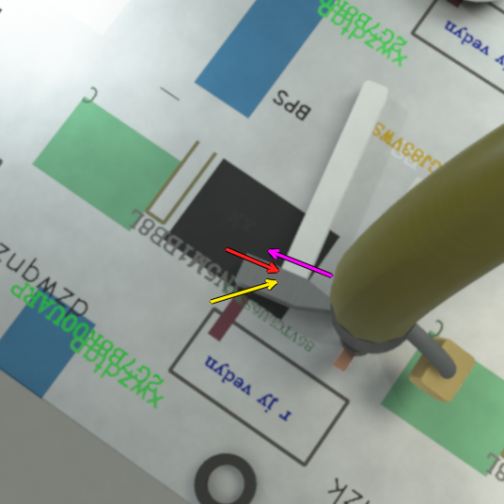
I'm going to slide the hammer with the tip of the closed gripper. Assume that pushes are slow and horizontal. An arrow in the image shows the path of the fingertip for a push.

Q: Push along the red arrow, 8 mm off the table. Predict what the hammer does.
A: It slides along with almost no turn.
